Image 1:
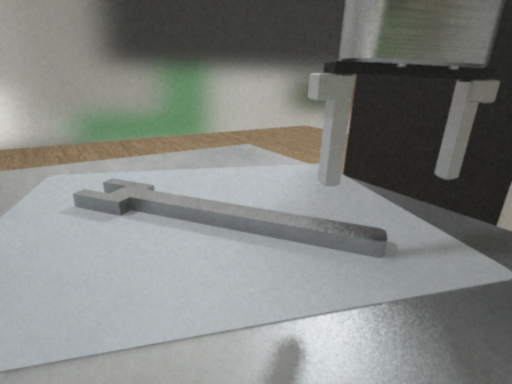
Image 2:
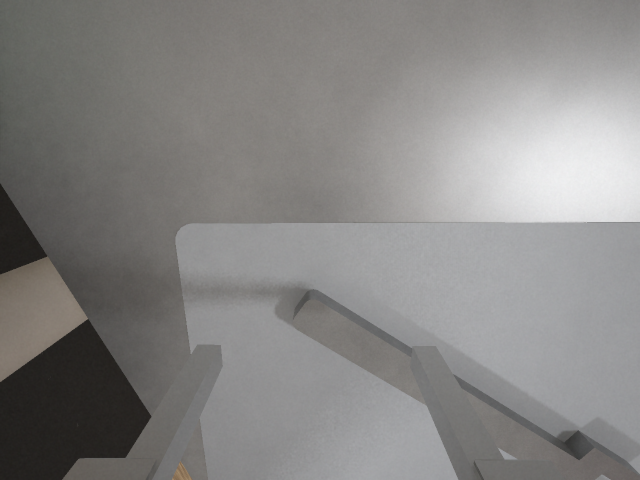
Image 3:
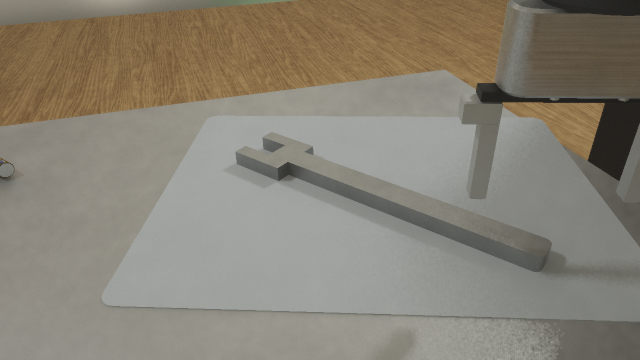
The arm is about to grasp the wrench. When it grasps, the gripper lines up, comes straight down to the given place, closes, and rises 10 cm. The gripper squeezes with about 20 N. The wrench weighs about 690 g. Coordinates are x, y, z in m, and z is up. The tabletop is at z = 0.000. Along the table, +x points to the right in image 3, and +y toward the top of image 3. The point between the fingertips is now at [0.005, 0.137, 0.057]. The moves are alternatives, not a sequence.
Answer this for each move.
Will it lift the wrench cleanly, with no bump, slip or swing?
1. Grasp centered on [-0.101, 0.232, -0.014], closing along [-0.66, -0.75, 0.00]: No.
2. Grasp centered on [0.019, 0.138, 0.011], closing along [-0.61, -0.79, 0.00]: No.
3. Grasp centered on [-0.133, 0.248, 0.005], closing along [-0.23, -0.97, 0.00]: No.
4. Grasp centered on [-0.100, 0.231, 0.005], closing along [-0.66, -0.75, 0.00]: Yes.
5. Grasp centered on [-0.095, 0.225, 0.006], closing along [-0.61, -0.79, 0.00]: Yes.
